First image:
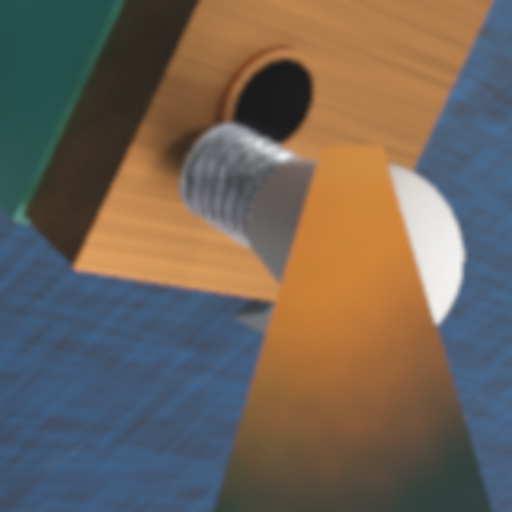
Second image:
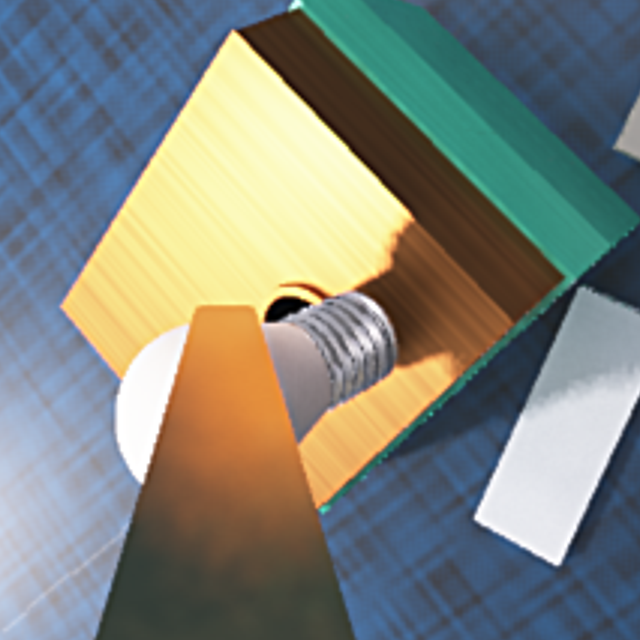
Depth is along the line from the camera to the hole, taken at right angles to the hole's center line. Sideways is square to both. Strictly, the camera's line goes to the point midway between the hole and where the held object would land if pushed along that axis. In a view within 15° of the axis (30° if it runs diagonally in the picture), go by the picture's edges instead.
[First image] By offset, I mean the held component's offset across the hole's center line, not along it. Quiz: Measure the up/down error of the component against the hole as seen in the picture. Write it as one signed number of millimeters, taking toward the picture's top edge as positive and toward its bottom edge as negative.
-14.7 mm
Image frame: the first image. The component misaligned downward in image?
Yes
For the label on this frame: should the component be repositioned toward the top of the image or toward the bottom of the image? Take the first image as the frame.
Top
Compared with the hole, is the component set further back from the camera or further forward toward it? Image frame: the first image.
Further forward
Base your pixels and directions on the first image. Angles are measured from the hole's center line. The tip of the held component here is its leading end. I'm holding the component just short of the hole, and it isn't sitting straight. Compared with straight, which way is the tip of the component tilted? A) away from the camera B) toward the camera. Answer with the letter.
B
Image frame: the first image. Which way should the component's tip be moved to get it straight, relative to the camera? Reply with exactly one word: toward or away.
away
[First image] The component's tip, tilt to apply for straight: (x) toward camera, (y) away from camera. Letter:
y
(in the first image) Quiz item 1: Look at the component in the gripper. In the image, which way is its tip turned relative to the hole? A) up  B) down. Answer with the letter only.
B
